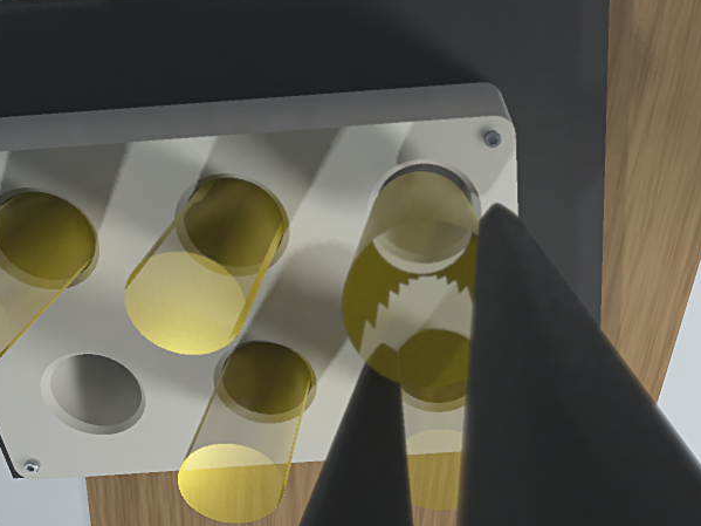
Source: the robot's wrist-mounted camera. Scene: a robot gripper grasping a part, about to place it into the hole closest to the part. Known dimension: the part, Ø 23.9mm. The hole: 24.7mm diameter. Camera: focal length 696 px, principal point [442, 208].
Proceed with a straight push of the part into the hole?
Not yet. Tilt the part's rear end 15° away from the camera, pivoting on its tip. Shift the part 0.7 mm right and 2.1 mm away from the camera. Then slide it straight in.
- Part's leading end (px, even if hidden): [421, 222]
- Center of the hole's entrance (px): [424, 213]
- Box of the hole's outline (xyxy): [374, 166, 474, 257]
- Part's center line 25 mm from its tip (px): [423, 244]
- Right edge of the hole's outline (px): [474, 213]
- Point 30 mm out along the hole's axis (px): [423, 272]
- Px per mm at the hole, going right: 4.1
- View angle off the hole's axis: 24°
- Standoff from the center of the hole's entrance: 9.9 mm
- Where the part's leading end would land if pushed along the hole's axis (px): [421, 205]
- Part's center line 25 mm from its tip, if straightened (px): [420, 275]
